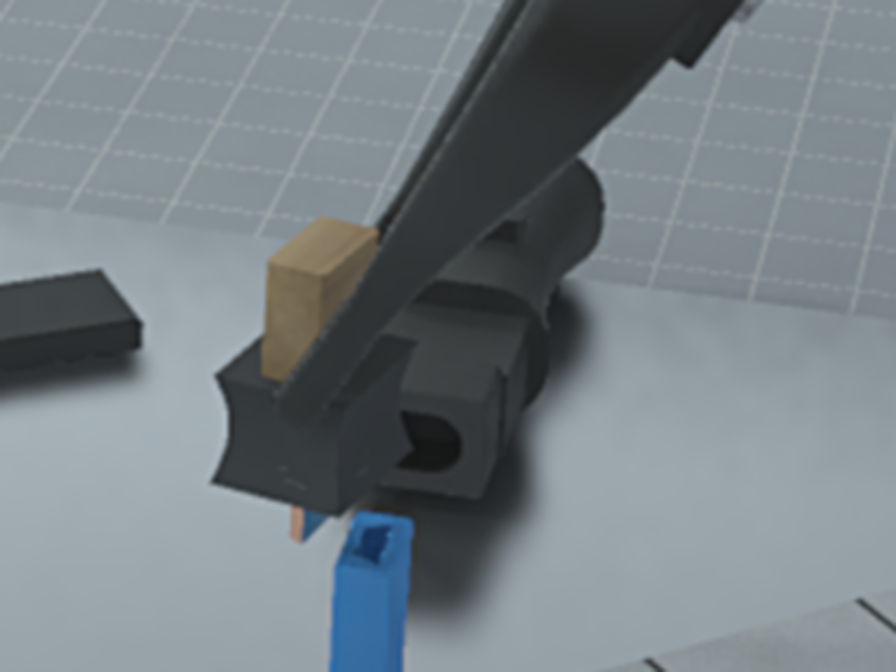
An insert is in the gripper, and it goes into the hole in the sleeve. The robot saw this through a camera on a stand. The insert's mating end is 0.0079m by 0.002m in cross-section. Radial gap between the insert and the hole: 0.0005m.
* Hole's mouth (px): x=373, y=541
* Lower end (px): x=308, y=530
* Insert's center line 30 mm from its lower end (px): x=319, y=298
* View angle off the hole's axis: 59 degrees
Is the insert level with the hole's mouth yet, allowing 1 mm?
Yes
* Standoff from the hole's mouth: 0.5 mm
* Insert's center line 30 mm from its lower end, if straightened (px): x=318, y=302
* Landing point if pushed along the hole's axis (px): x=308, y=533
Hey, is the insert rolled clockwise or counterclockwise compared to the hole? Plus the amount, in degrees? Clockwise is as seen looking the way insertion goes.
Clockwise, 14 degrees
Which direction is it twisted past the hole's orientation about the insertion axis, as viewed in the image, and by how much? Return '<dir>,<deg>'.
clockwise,14
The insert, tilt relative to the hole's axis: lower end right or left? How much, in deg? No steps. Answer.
0 degrees
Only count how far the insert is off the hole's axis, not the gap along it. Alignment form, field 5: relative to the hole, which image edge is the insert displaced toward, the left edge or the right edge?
Left edge
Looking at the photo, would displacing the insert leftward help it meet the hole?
No
